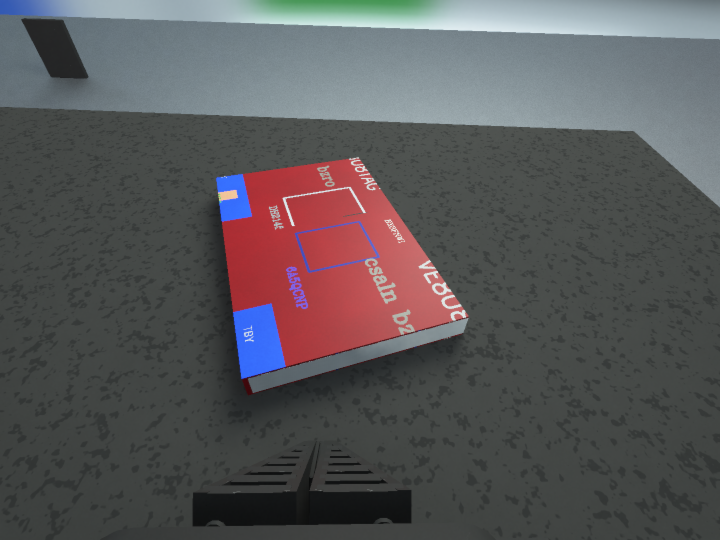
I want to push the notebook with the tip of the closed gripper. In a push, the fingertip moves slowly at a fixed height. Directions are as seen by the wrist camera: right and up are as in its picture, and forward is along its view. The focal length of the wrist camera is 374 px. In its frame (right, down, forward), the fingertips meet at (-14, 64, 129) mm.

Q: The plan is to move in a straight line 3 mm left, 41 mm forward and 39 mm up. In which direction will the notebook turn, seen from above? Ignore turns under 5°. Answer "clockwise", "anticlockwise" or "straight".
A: straight

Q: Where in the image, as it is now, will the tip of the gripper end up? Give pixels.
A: (322, 323)

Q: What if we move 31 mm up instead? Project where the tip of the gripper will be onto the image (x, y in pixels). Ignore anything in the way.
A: (320, 365)

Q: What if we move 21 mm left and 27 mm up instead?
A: (259, 376)
